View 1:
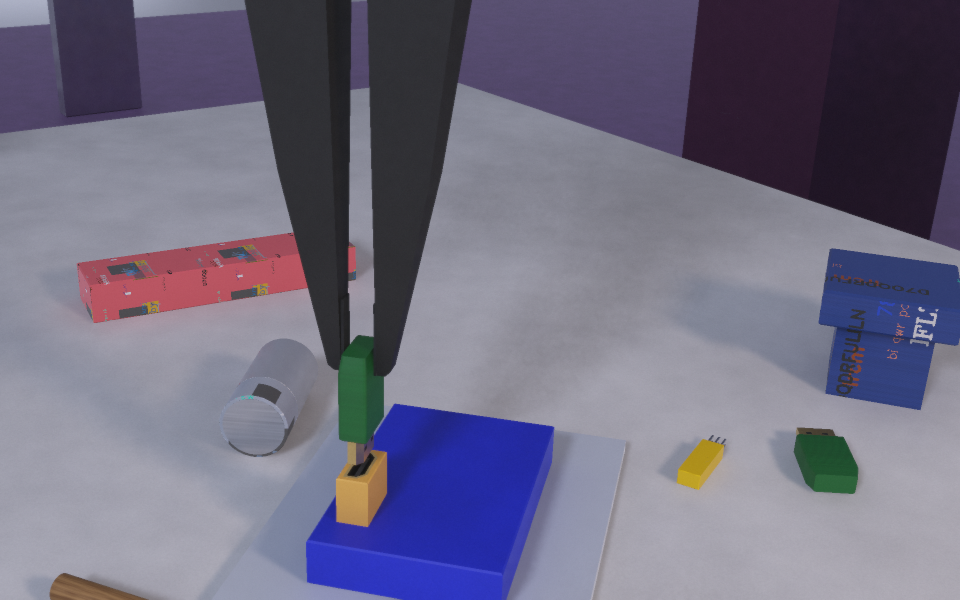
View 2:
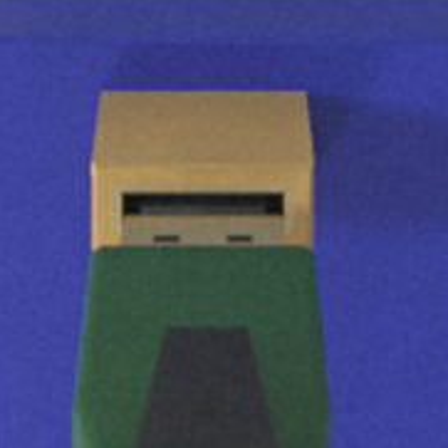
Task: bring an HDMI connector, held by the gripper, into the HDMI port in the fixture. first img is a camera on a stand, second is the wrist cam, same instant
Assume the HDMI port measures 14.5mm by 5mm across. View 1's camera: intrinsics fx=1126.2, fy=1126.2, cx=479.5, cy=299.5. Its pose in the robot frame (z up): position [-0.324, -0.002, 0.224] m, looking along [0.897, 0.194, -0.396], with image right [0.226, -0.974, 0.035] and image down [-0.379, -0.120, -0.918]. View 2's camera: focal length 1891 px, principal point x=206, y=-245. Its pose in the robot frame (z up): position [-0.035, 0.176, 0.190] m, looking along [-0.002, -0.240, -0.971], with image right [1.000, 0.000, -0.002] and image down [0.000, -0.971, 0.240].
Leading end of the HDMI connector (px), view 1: x=362, y=454
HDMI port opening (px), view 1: x=362, y=464
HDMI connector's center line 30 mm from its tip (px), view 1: x=361, y=367
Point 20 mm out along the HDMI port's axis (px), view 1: x=361, y=408
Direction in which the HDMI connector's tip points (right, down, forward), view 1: [-0.04, 0.92, 0.39]
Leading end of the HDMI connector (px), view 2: x=203, y=238
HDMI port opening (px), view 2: x=202, y=217
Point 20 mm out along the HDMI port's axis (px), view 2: x=201, y=337
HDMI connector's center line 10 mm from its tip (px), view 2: x=202, y=297
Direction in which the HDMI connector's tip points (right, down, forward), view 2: [0.00, -0.24, 0.97]
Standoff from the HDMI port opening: 4 mm
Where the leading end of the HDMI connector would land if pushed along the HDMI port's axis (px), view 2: x=203, y=217
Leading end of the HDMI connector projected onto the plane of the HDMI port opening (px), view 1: x=362, y=464
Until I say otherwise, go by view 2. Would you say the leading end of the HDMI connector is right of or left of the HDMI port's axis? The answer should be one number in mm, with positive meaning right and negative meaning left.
0
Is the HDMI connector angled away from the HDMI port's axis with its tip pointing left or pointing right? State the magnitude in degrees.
0°
